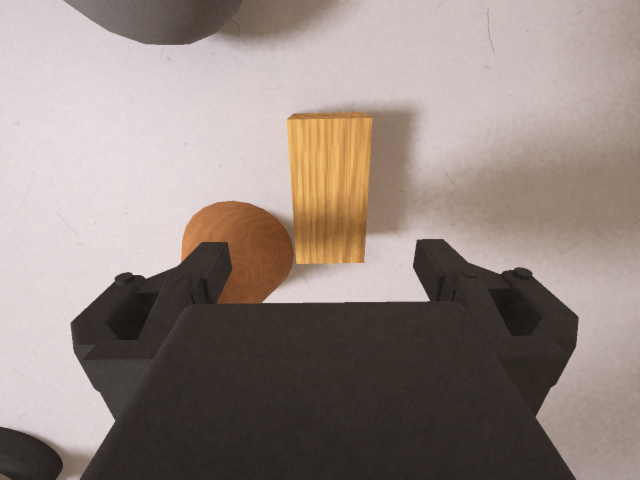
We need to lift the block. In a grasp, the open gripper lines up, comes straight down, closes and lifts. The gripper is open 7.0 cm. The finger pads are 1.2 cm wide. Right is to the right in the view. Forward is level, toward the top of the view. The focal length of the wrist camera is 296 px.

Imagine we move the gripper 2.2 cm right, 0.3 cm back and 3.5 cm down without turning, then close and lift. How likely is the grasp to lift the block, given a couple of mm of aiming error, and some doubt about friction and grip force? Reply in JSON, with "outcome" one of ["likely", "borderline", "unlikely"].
{"outcome": "borderline"}
